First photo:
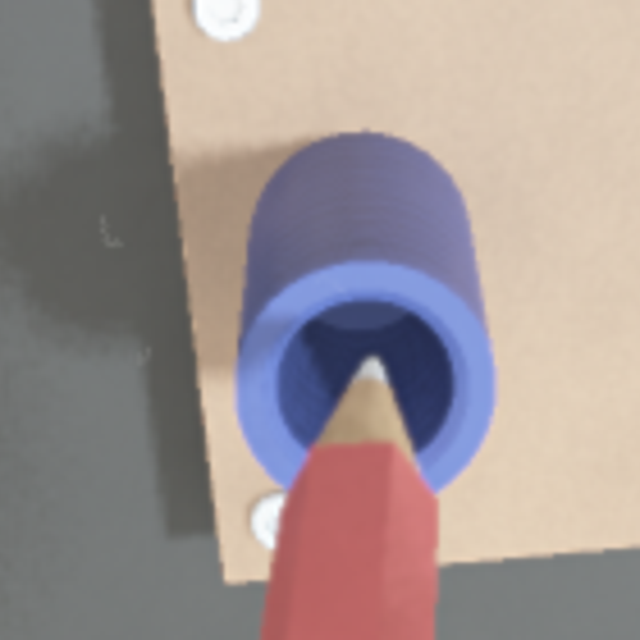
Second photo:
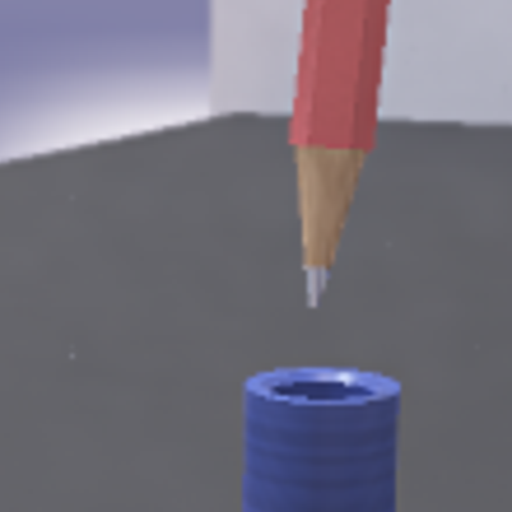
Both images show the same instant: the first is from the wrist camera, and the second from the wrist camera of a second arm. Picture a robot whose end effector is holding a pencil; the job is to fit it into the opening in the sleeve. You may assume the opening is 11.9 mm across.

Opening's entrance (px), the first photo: (365, 391)
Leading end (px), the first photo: (372, 364)
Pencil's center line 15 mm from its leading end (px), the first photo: (360, 483)
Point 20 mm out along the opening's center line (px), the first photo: (369, 507)
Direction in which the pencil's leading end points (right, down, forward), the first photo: [0.09, -0.62, 0.78]
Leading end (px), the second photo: (313, 306)
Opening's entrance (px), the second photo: (322, 385)
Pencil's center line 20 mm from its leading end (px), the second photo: (333, 125)
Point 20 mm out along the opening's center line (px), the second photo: (327, 212)
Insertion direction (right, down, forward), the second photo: [0.03, 0.96, 0.27]
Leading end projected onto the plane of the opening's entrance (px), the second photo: (311, 396)
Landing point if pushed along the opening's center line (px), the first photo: (369, 312)
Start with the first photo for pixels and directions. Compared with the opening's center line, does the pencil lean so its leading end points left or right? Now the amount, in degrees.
Right, 4°
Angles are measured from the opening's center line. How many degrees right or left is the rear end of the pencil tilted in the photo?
4° left.
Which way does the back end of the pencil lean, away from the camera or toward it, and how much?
Away from the camera, 7 degrees.
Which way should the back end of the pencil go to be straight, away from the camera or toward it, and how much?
Toward the camera, 7 degrees.
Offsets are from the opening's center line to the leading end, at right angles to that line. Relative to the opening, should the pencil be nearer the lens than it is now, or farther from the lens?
Farther
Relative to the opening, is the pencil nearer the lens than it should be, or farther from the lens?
Nearer
